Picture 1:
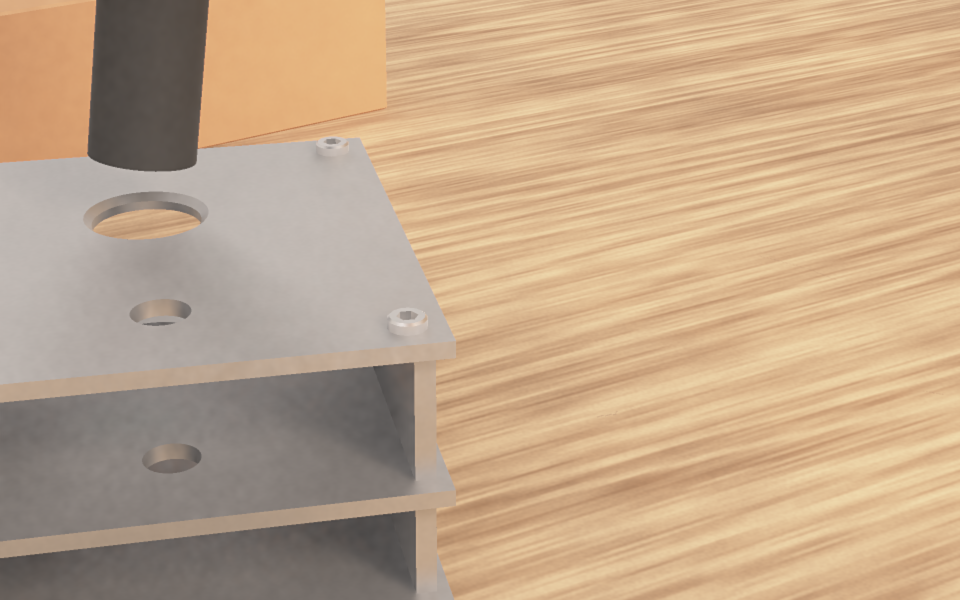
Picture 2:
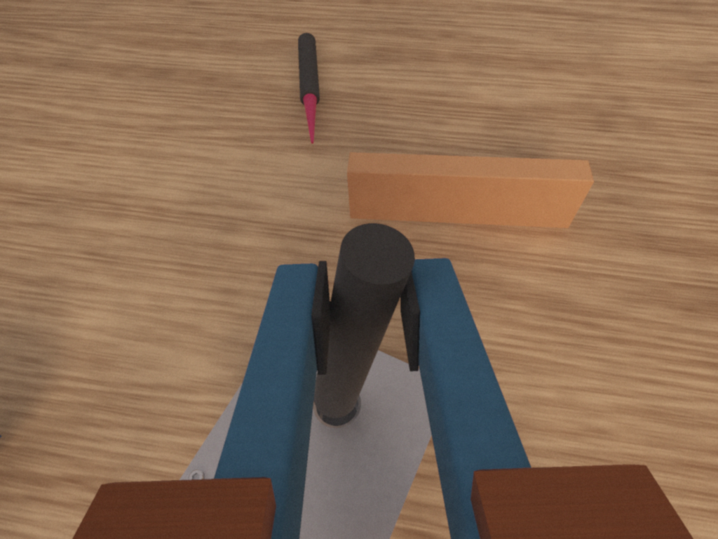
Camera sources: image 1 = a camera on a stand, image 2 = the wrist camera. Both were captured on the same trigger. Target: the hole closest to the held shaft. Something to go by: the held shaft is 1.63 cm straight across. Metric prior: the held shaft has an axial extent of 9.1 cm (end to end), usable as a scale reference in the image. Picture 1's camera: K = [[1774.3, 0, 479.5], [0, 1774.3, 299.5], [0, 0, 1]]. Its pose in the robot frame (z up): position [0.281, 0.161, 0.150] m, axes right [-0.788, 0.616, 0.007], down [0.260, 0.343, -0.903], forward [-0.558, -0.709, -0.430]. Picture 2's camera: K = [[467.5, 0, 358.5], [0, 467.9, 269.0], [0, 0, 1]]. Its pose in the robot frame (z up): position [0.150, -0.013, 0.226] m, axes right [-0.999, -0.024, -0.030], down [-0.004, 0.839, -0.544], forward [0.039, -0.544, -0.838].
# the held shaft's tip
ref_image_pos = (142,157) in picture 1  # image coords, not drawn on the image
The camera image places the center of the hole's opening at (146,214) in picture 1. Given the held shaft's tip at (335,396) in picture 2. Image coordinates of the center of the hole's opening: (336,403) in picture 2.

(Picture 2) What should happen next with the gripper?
Tilt the held shaft's top 10 degrees left, pivoting on its leading end. Then guide it straight in.
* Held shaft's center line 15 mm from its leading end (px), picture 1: (149,59)
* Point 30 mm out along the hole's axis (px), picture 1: (131,25)
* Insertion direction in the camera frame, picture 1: [-0.01, 0.90, 0.43]
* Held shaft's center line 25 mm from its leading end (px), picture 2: (342,370)
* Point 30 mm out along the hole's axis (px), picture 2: (330,376)
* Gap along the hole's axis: 9 mm
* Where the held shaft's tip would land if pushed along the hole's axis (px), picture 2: (336,403)
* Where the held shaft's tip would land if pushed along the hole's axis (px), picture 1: (146,215)
